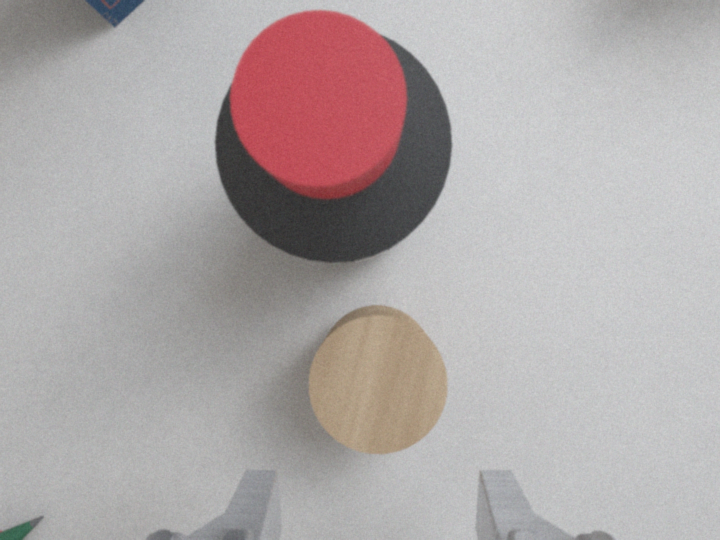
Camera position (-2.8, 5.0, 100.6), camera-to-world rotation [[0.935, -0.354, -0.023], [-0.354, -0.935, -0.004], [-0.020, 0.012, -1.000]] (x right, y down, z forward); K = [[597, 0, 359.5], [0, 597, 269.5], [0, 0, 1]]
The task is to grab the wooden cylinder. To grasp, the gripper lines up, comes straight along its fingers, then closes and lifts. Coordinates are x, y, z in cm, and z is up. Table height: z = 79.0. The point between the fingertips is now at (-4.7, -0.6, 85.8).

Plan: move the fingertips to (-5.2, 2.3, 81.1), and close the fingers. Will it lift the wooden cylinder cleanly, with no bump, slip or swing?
No.
